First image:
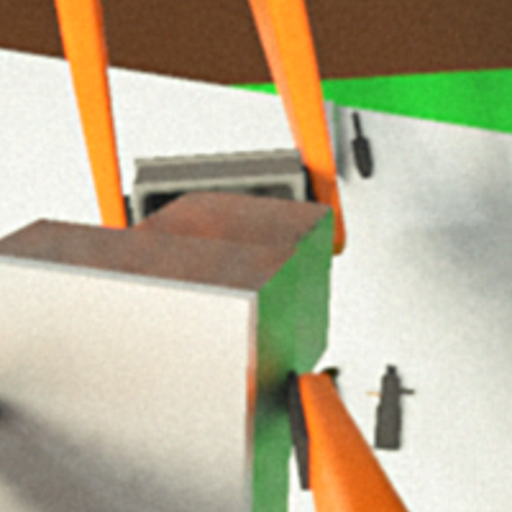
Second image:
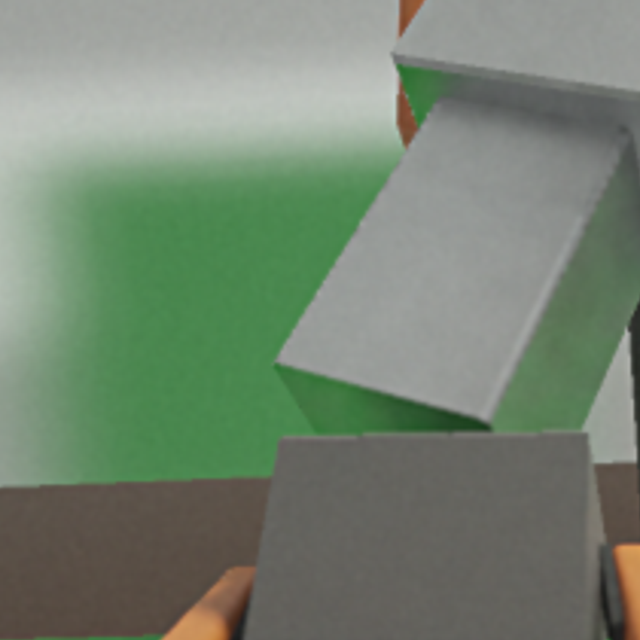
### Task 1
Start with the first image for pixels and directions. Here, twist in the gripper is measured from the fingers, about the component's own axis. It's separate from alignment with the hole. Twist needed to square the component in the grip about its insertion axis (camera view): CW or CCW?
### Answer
CCW
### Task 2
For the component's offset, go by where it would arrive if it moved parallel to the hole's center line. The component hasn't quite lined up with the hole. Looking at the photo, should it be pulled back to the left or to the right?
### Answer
It should be pulled back to the left.
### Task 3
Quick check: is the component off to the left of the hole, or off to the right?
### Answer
It's off to the right.
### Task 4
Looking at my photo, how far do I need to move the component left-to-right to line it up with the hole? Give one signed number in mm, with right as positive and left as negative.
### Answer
-7 mm
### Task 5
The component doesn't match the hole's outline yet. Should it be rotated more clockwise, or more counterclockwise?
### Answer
It should be rotated more counterclockwise.
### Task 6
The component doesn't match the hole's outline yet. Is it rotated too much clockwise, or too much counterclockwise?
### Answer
It's rotated too much clockwise.
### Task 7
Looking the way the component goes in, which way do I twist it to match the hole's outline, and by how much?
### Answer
Counterclockwise, 5.4°
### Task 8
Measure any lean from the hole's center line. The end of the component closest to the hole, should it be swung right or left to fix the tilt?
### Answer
It should be swung left.
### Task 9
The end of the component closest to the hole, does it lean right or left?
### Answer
It leans right.
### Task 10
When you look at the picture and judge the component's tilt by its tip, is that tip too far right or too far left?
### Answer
The tip is too far right.
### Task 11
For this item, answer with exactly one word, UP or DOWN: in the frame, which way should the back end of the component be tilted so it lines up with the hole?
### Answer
UP
